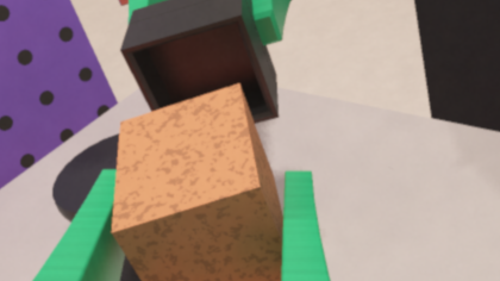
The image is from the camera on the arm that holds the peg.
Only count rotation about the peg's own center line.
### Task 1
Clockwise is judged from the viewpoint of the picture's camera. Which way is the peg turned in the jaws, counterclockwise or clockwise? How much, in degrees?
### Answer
15 deg counterclockwise

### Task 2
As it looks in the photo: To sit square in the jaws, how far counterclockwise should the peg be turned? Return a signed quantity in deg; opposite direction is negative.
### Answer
-15
